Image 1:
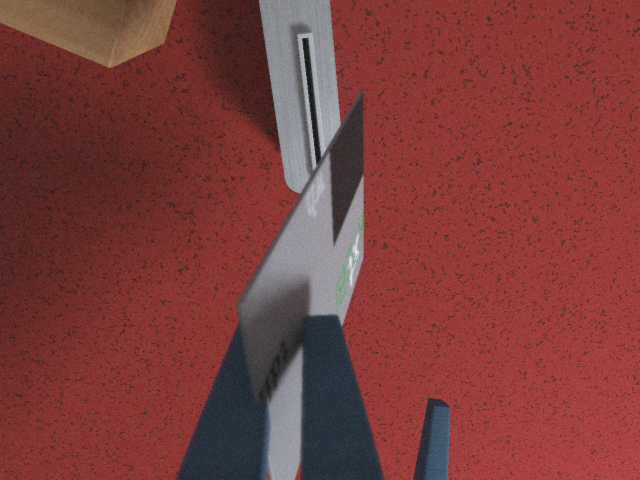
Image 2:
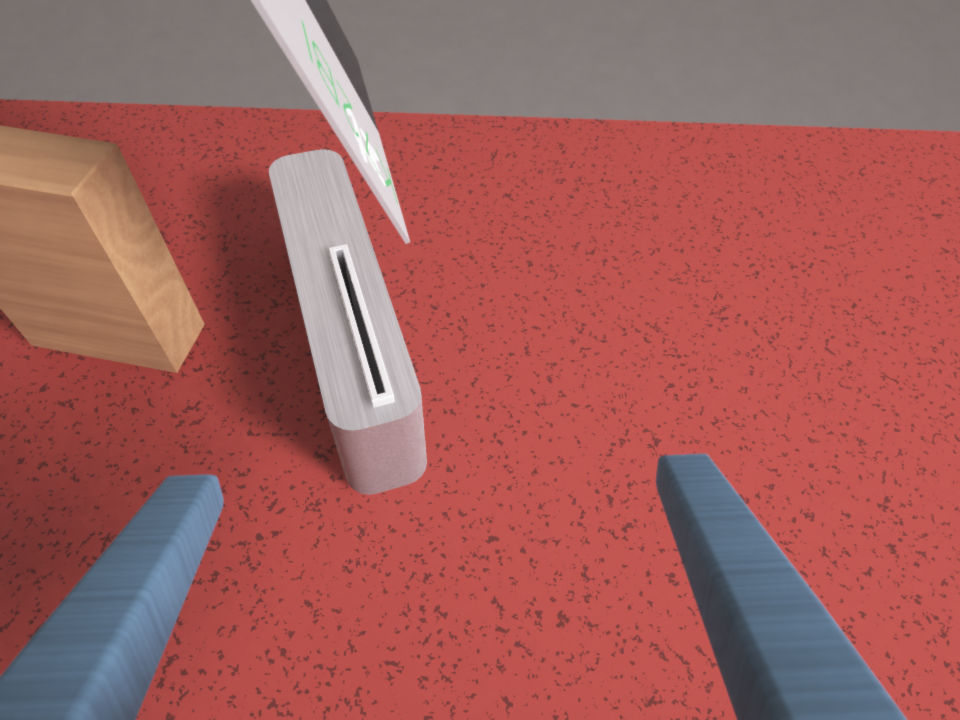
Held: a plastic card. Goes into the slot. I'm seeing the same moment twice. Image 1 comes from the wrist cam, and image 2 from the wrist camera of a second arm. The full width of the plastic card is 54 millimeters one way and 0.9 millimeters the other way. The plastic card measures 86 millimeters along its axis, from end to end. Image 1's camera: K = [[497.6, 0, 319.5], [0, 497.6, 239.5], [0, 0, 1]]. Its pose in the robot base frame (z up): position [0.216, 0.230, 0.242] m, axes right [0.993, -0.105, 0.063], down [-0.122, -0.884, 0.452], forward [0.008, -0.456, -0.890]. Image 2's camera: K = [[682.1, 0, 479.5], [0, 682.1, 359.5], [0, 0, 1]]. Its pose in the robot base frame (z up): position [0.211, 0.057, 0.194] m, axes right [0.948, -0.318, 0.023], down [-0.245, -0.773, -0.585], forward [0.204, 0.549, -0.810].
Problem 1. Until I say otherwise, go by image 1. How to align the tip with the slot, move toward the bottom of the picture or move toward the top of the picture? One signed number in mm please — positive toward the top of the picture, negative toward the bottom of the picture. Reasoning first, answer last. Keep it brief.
Tip at [362, 182], slot at [313, 112]
Gap along the axis ≈ 61.8 mm
Pushed straight in, it lands at [341, 129]
Its miss has a component of 17.3 px toward the bottom of the picture
Scale that way ≈ 2.49 px/mm
Offset = 17.3 / 2.49 = 6.9 mm
Answer: +6.9

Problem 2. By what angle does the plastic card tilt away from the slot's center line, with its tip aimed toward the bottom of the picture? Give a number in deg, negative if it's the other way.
-8

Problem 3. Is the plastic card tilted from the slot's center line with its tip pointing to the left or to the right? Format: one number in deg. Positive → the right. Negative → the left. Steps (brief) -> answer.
Tip at [362, 182]
50 mm back along its center line: [319, 289]
If it were straight, that would be at [395, 267]
The difference has a component of 73.2 px to the left
At about 4.73 px/mm, that's 73.2 / 4.73 = 15.5 mm
Its back end leans asin(15.5 / 50) = 18° that way, so its tip points to the right
Answer: +18

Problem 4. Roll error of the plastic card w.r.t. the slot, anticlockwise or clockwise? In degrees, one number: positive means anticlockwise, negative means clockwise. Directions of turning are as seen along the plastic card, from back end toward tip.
-4
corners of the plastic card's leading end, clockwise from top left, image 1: [360, 96], [363, 96], [363, 253], [361, 252]
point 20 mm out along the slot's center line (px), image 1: [316, 124]
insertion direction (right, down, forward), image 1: [-0.06, -0.45, 0.89]
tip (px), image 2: [379, 144]
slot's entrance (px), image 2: [358, 315]
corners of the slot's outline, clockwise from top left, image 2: [334, 250], [342, 249], [385, 391], [376, 393]
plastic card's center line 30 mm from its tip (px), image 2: [313, 25]
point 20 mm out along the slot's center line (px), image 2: [348, 266]
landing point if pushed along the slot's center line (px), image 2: [400, 328]

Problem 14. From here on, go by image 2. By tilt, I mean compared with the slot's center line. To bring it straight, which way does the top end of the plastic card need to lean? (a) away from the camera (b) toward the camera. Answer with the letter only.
a
